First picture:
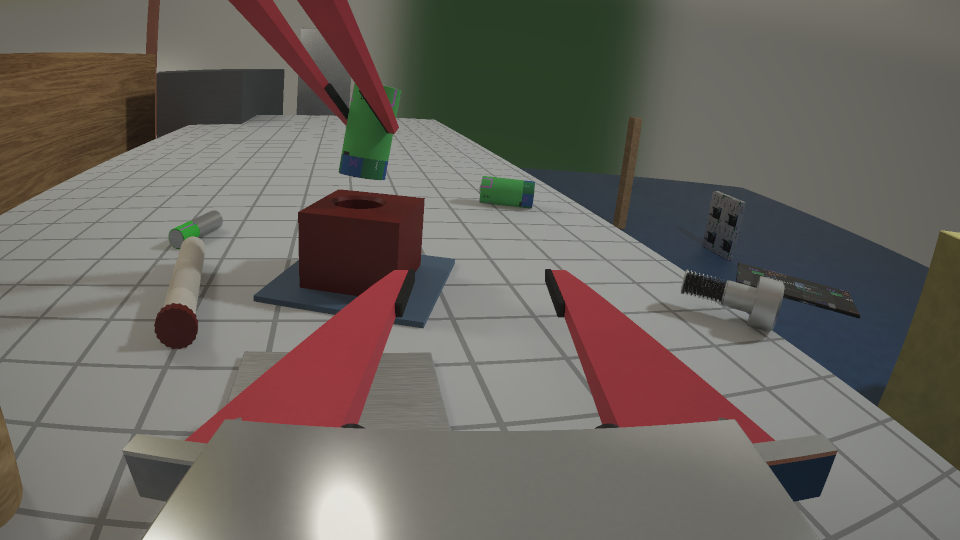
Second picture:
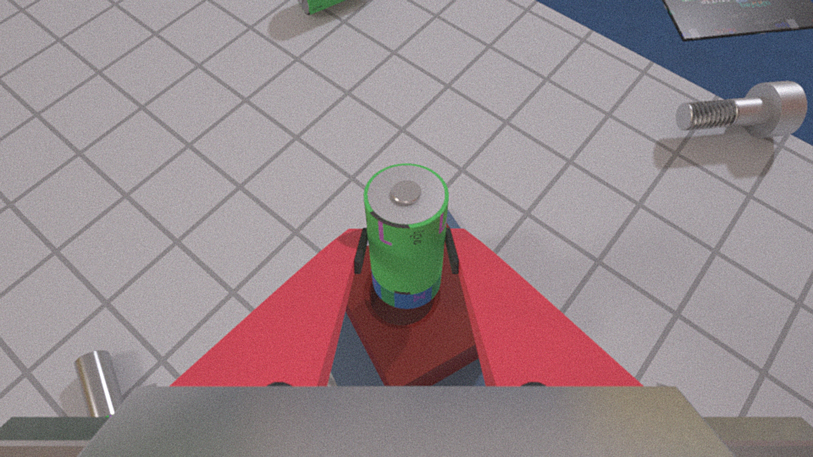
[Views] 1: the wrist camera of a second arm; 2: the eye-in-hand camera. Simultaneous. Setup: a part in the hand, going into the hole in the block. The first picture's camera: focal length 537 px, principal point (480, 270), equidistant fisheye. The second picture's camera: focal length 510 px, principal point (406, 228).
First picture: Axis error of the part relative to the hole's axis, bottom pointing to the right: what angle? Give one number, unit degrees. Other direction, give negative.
-7
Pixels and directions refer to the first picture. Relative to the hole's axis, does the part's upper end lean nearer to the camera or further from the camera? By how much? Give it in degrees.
further, 7 deg
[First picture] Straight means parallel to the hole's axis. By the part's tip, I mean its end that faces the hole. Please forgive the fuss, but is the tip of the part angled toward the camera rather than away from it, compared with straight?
Yes
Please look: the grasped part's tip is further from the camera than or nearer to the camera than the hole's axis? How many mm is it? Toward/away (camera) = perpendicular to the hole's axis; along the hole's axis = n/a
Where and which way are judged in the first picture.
nearer, 2 mm
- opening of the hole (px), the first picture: (358, 201)
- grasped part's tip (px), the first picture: (361, 176)
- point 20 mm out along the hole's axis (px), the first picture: (360, 166)
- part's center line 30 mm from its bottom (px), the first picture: (371, 122)
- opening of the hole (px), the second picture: (402, 291)
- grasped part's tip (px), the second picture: (406, 278)
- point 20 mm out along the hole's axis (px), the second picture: (401, 273)
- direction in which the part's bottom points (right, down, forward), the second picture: [0.00, 0.60, 0.80]
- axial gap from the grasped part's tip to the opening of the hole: 15 mm
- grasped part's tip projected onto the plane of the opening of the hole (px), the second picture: (406, 291)
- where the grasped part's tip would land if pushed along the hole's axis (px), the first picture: (360, 202)
